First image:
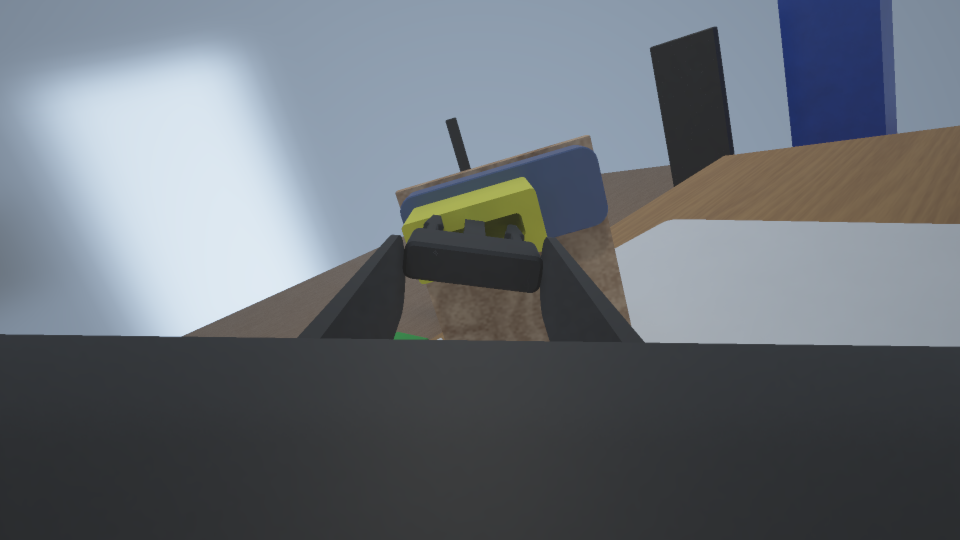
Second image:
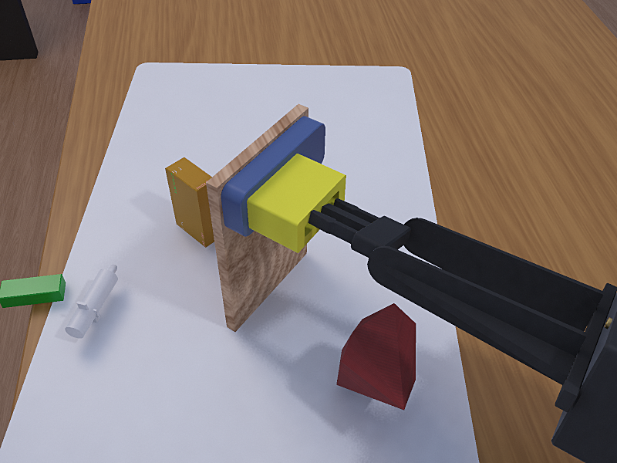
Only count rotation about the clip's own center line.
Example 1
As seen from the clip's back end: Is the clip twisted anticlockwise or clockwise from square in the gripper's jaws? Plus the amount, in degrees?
7° clockwise

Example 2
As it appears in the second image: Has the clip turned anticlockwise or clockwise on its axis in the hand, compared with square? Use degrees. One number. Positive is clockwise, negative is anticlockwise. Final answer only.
7

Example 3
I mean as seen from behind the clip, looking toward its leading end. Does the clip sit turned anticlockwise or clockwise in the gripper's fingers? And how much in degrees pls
7° clockwise

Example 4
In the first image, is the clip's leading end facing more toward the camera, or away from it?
Away
